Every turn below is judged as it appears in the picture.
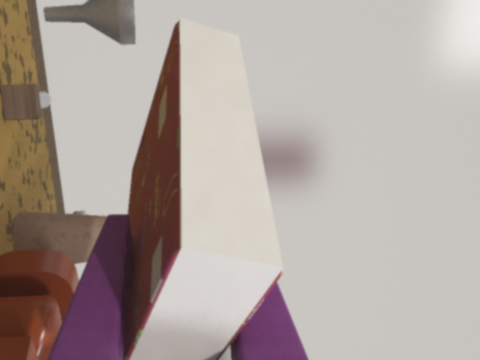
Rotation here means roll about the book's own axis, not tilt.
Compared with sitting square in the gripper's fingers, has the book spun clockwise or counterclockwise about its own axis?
clockwise
